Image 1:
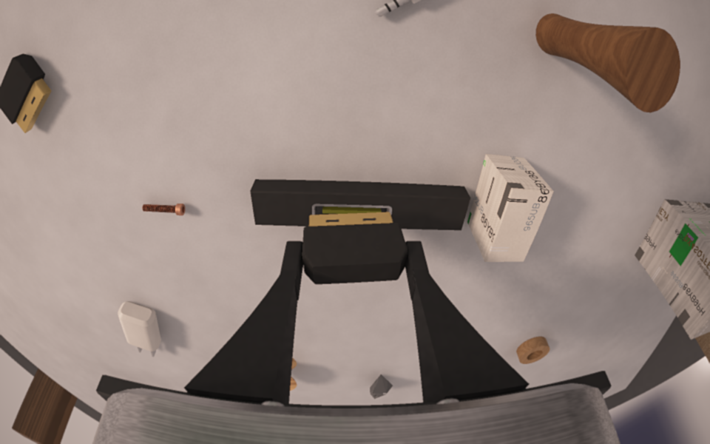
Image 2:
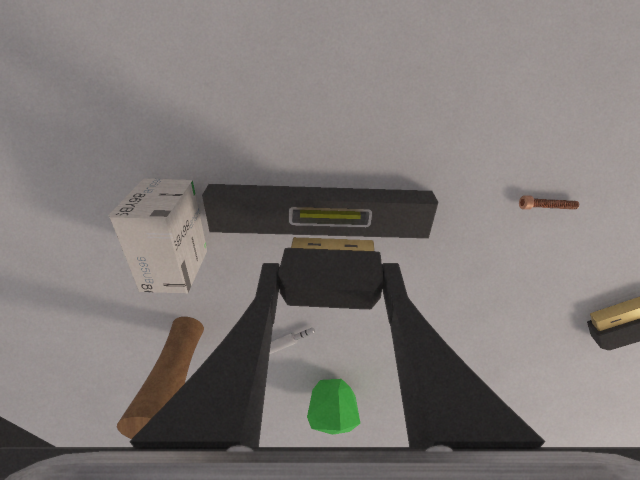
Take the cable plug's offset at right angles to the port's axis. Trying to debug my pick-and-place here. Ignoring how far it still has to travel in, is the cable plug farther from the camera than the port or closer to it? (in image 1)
Closer

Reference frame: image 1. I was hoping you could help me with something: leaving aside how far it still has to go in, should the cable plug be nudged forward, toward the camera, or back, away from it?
back

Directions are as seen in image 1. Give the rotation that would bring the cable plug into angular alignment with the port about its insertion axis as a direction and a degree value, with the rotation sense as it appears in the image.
clockwise 2.0 deg

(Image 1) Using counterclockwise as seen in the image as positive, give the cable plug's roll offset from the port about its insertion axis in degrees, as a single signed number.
2.0

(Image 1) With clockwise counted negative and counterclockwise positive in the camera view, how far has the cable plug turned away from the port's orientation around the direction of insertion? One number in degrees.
+2.0°

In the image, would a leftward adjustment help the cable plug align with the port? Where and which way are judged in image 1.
No

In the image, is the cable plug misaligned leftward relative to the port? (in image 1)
Yes

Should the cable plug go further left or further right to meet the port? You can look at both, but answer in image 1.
right

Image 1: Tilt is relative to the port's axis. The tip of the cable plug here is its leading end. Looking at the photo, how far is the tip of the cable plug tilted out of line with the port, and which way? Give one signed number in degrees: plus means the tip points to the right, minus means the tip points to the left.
-3.8°

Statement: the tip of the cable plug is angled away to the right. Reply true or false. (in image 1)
false

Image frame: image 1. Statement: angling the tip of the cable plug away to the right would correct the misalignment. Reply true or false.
true
